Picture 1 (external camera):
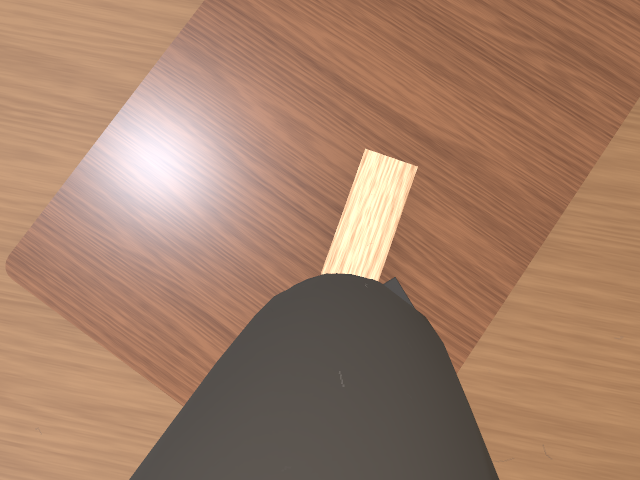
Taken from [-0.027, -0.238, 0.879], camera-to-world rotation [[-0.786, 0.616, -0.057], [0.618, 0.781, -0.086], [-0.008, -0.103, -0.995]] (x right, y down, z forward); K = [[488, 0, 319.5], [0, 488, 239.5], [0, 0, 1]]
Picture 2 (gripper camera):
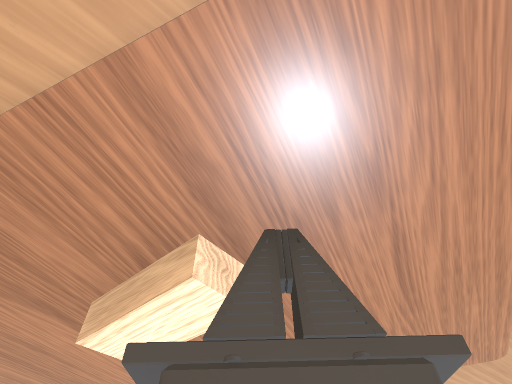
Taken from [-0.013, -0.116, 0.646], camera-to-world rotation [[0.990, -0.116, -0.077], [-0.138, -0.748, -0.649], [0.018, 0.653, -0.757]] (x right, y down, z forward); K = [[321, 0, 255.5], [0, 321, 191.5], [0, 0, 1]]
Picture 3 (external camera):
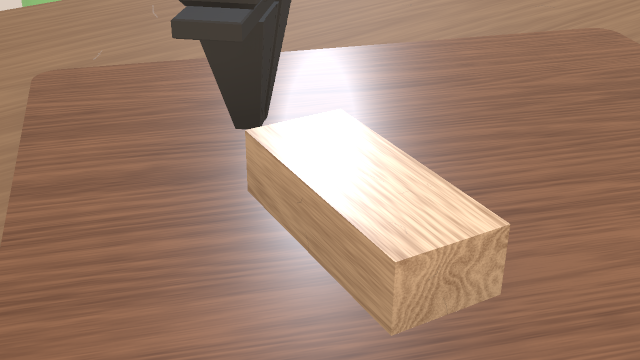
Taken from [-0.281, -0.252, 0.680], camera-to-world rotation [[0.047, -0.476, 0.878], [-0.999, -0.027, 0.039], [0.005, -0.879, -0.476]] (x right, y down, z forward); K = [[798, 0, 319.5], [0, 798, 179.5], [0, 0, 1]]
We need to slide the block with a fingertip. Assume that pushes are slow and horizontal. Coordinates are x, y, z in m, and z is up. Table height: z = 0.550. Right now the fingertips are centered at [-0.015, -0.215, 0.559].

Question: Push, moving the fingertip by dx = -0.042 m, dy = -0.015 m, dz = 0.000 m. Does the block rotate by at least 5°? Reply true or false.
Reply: true

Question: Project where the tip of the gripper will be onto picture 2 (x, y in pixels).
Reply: [189, 267]

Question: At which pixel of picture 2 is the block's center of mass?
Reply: [163, 306]
